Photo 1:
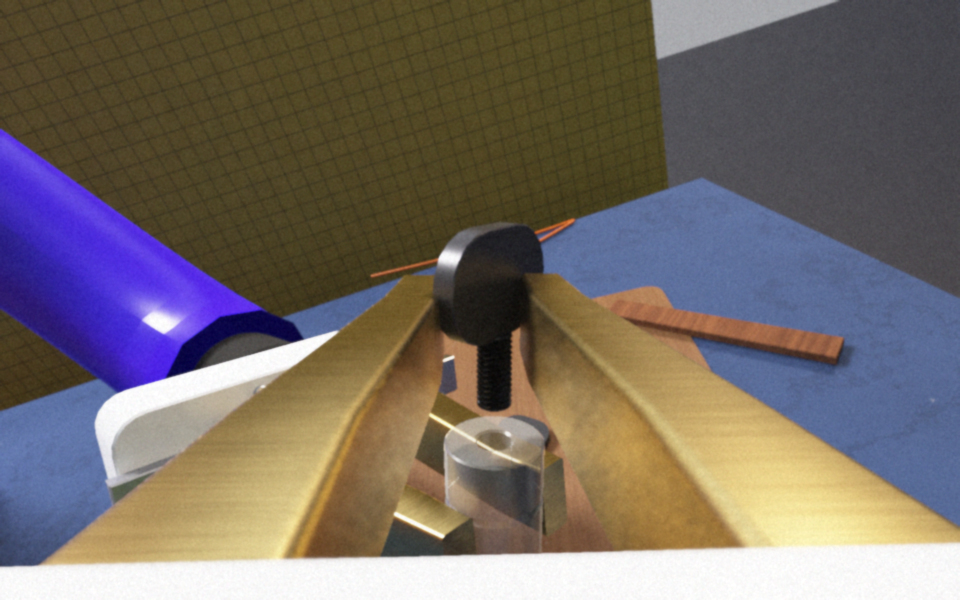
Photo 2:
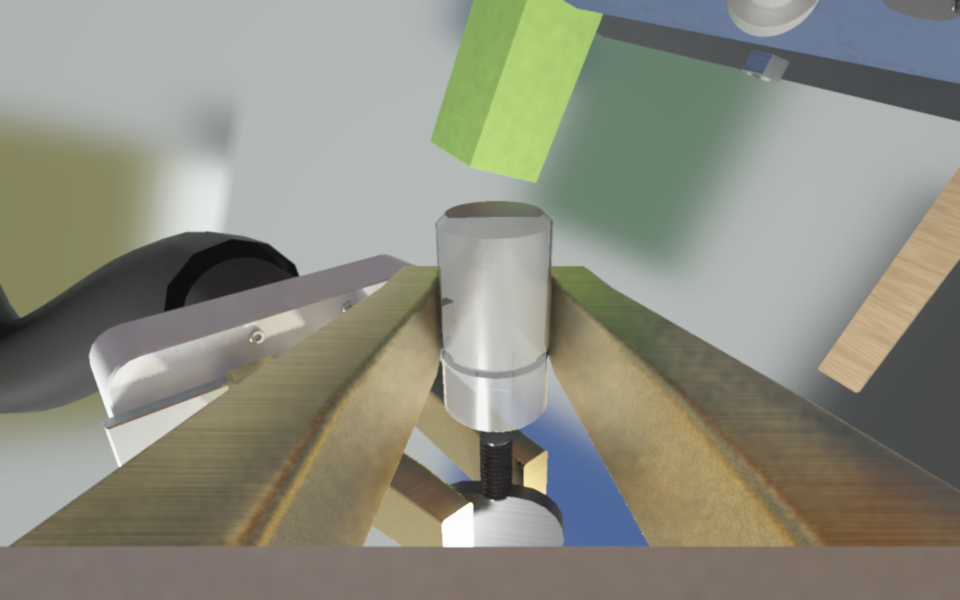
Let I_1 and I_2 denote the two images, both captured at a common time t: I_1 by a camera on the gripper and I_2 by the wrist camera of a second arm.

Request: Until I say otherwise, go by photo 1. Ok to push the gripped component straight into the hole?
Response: Yes. It's lined up and straight, so guide it straight in.
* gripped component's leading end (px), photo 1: [494, 404]
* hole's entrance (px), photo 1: [494, 439]
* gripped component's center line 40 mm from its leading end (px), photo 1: [494, 226]
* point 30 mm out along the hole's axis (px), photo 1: [494, 315]
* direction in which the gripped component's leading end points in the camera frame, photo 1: [0.01, 0.96, 0.27]
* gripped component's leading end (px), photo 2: [495, 433]
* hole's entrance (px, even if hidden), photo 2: [495, 401]
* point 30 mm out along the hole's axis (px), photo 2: [496, 502]
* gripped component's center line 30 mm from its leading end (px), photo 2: [496, 529]
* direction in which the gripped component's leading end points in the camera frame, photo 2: [-0.02, -0.92, -0.40]
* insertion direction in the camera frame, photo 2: [-0.02, -0.92, -0.40]
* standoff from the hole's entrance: 8.9 mm
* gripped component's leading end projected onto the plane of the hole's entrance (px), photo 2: [495, 401]
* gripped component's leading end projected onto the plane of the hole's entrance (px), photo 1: [494, 439]
